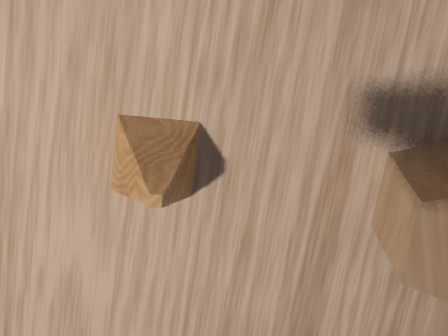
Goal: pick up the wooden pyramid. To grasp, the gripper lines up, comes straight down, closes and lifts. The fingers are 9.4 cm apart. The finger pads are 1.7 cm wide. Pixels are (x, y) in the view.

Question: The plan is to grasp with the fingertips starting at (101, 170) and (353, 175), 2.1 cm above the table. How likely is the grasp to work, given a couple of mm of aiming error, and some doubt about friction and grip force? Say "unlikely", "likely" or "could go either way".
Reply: likely
